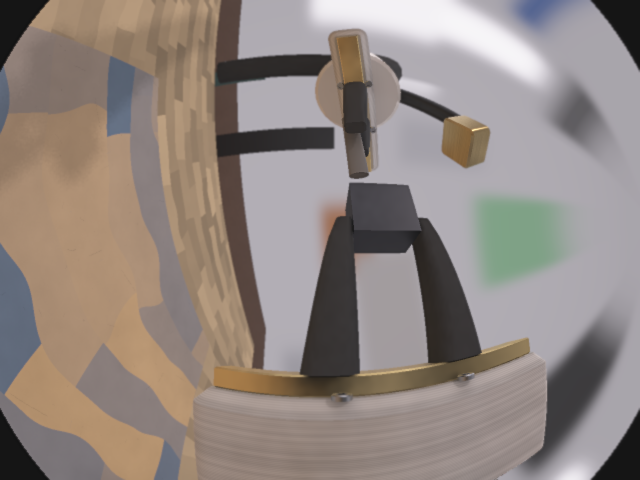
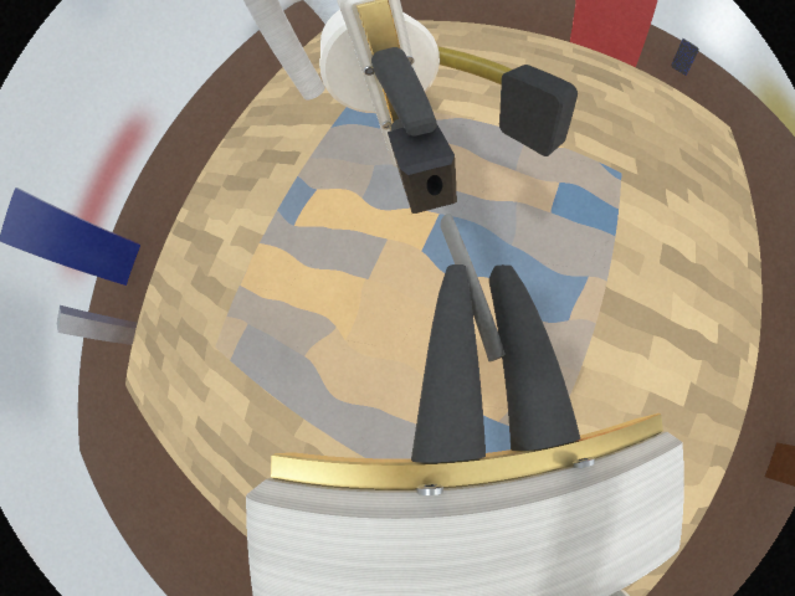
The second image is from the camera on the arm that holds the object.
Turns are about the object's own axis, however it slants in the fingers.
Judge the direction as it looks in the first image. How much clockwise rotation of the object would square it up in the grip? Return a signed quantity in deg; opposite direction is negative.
+1
